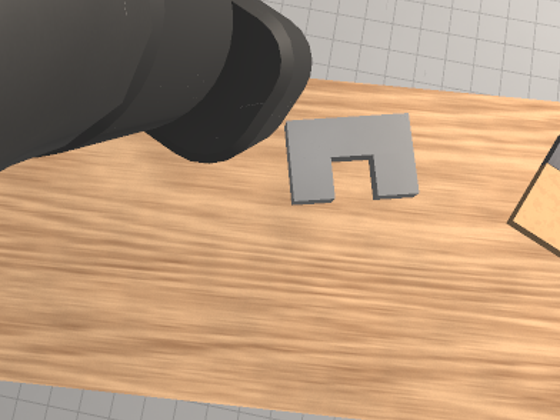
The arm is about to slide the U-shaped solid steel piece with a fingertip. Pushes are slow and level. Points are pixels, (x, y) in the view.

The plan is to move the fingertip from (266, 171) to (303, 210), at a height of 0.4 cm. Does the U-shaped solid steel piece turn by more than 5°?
Yes.
